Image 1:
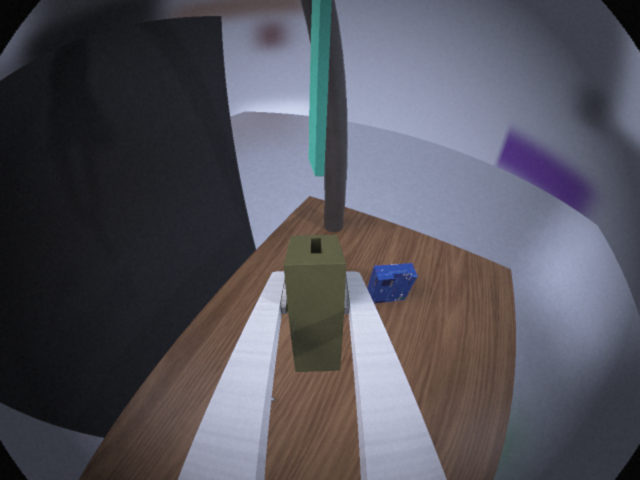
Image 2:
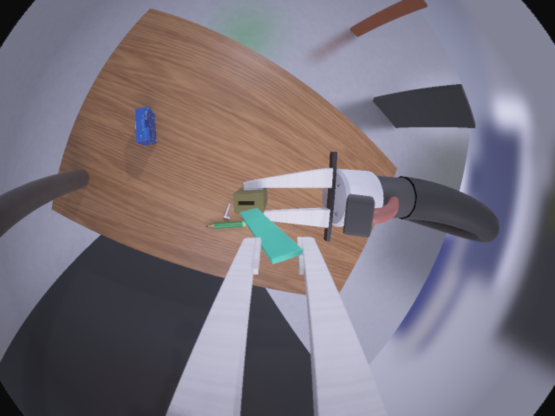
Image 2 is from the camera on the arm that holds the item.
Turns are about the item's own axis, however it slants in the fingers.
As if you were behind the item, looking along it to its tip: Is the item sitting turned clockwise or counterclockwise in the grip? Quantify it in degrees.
Counterclockwise, 8 degrees
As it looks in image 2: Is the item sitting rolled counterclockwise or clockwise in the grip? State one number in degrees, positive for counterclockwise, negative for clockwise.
+8
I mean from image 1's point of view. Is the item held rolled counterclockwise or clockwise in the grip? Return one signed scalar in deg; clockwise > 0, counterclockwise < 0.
-8
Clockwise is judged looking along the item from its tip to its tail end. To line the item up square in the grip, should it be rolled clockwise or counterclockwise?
Counterclockwise
